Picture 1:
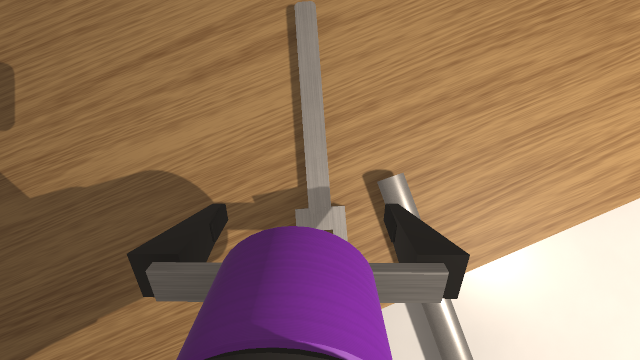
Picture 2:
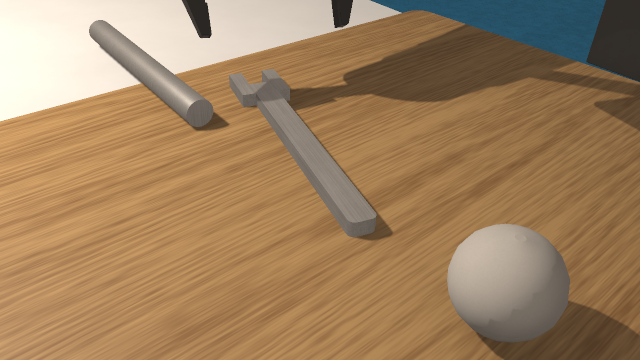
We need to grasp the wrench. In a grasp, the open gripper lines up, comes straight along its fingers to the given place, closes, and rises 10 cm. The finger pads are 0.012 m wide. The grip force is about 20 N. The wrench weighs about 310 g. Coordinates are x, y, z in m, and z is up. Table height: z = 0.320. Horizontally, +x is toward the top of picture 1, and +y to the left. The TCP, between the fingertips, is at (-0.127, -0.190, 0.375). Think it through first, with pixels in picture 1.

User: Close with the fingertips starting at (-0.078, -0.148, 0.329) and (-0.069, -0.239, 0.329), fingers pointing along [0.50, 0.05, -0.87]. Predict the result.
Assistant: Open fingertips: (254, 146) and (373, 133)
Their height above the table: 0.009 m
Way in: clear.
The fingers overlap it by 0.004 m from their tips.
Width at the pads: 0.016 m
Once gripped, the pads press on it head-on.
Weight: about 310 g
Center of mass: (314, 139)
The pads can hold that.
Answer: It's held firmly, and lifts cleanly.
